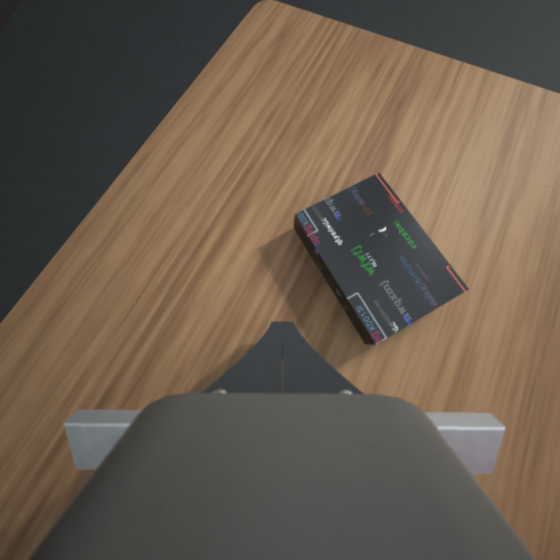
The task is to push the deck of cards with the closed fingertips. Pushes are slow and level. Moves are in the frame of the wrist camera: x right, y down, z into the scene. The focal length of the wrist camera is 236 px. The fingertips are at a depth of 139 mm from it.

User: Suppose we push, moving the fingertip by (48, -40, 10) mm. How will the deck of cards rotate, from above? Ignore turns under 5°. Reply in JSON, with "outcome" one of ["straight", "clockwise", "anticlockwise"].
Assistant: {"outcome": "straight"}
